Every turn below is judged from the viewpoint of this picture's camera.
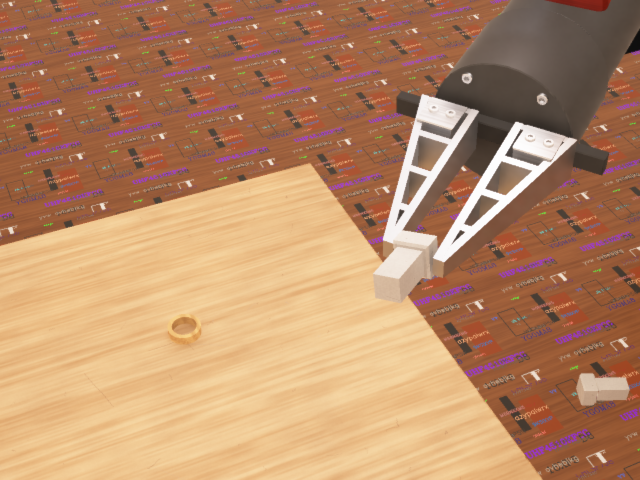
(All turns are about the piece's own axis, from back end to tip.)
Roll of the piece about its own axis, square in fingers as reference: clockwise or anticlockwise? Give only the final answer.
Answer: Anticlockwise
